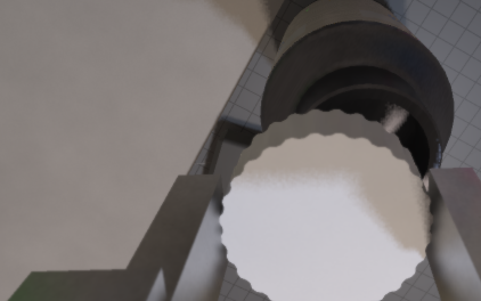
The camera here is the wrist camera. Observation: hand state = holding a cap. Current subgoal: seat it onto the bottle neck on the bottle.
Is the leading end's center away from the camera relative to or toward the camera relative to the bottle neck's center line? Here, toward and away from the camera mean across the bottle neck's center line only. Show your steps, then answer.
Leading end at x=325, y=196, bottle neck at x=366, y=158
Gap along the axis ≈ 8.6 mm
Pushed straight on, it lands at x=325, y=178
Its miss has a component of 15.4 px away from the camera
Scale that way ≈ 3.2 px/mm
Offset = 15.4 / 3.2 = 4.8 mm
Answer: away

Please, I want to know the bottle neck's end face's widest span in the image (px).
149

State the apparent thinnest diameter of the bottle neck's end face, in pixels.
133

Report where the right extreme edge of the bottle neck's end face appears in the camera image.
x=440, y=149

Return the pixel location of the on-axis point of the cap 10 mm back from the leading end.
x=326, y=222

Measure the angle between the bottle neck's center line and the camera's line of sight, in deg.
30

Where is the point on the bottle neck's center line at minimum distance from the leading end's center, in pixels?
x=369, y=175

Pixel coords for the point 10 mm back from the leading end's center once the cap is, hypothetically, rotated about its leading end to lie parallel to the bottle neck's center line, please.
x=326, y=221
